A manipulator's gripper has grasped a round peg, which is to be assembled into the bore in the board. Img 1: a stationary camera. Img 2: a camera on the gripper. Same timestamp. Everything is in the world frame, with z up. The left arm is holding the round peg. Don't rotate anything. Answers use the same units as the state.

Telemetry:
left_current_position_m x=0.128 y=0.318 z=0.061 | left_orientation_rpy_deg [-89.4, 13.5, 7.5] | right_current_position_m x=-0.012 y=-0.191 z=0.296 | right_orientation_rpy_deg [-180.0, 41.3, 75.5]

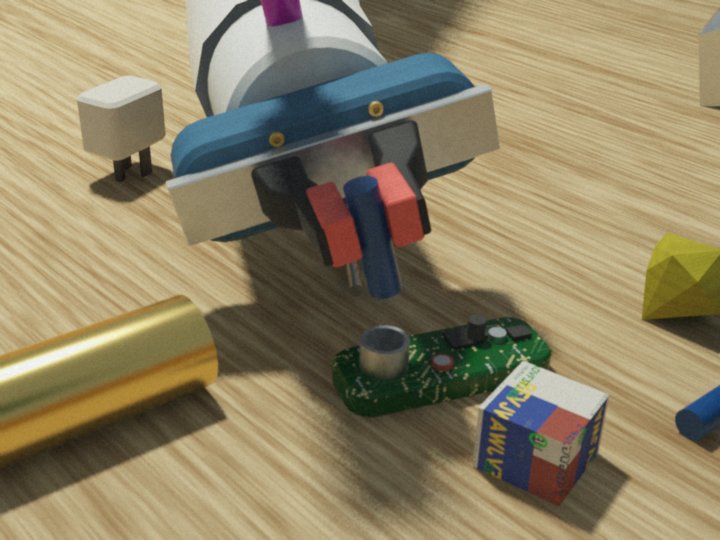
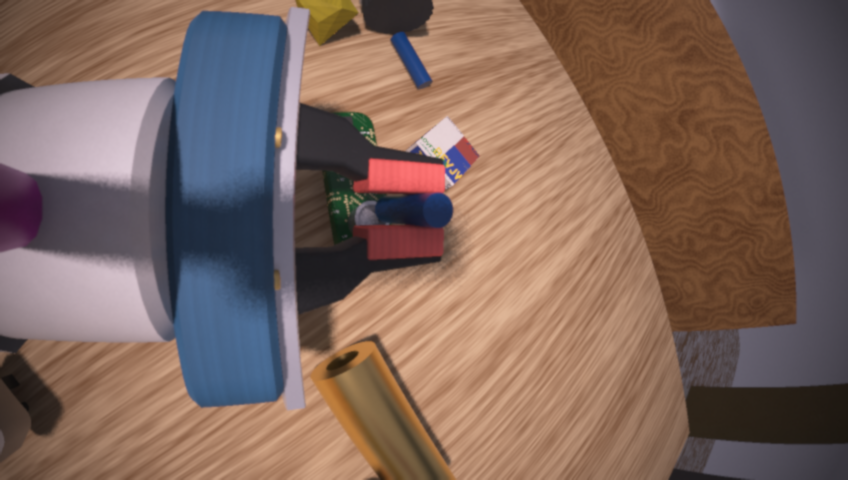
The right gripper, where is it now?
x=-0.012 y=-0.191 z=0.296
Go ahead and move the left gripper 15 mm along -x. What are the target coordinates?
x=0.113 y=0.318 z=0.061
